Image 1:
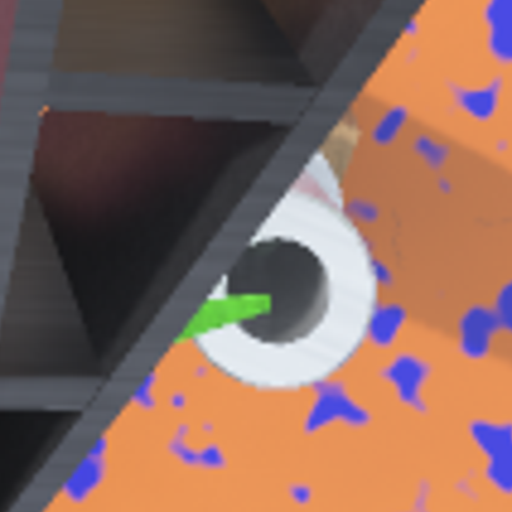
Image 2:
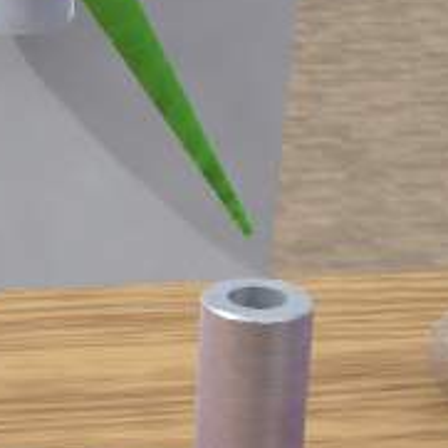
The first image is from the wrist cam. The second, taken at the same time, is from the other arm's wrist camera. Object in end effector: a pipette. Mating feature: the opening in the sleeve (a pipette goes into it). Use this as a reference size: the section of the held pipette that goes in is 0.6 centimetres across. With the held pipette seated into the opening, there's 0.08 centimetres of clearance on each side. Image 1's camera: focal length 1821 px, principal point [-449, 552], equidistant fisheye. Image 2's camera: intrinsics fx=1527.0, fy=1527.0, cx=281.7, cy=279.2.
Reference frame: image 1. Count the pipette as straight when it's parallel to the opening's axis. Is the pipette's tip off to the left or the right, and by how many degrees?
The right, 34.2°
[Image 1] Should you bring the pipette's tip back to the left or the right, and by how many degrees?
The left, 34.2°
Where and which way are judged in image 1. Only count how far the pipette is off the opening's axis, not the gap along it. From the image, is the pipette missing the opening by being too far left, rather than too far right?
Yes
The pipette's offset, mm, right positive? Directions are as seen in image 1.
-1.6 mm
